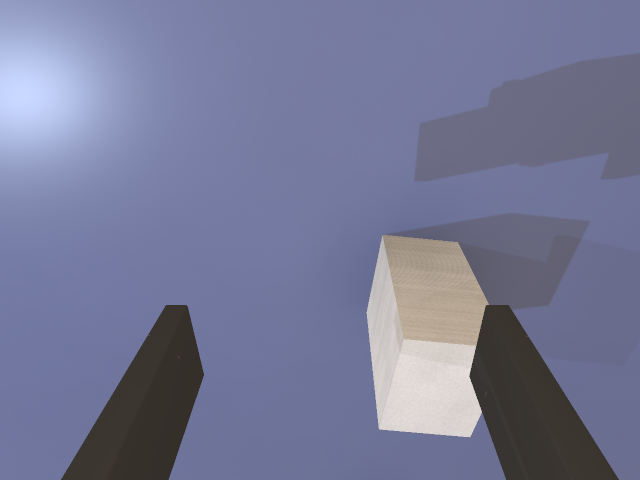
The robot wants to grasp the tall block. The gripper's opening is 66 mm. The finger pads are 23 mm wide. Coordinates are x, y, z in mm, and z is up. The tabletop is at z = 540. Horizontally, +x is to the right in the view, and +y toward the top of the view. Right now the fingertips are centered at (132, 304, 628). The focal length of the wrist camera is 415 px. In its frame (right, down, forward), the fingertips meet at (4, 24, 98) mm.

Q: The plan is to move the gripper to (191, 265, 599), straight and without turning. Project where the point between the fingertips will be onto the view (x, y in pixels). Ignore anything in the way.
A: (506, 368)

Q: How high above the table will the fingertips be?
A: 59 mm

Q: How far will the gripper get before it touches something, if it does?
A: About 68 mm
